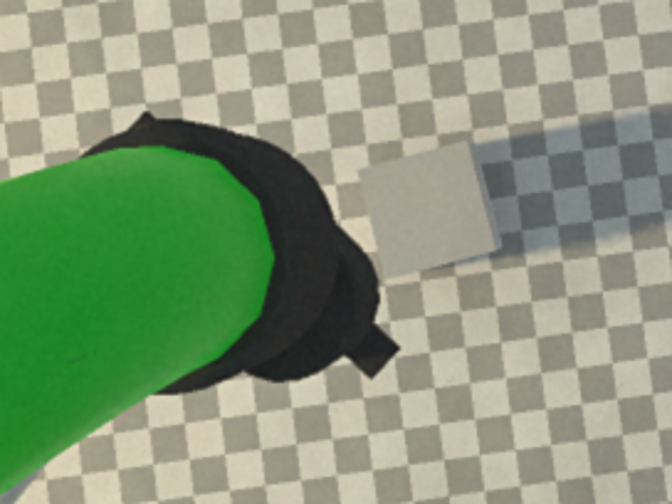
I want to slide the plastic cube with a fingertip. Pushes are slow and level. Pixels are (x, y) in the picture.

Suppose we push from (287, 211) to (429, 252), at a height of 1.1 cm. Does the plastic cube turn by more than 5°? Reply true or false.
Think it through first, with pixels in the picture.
In the picture, it goes mostly right.
The center of mass is at (432, 209).
The push's line passes below the center of mass.
Pushing right, below the center of mass, turns it counterclockwise.
Answer: true
